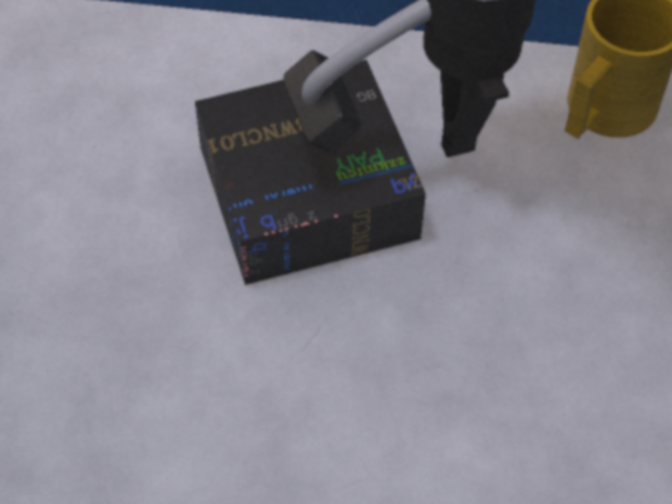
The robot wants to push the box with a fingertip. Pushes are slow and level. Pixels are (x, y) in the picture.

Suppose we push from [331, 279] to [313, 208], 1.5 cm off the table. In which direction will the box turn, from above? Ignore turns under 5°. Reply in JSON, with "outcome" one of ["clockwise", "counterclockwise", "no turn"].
{"outcome": "no turn"}
